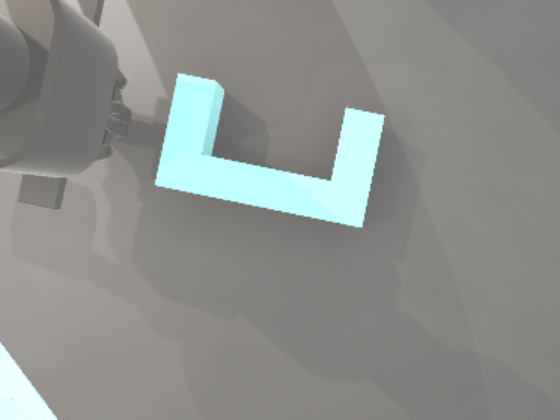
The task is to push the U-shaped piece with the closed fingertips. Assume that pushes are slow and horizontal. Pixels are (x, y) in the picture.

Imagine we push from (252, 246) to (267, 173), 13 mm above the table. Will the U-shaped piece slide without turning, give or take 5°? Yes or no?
Yes
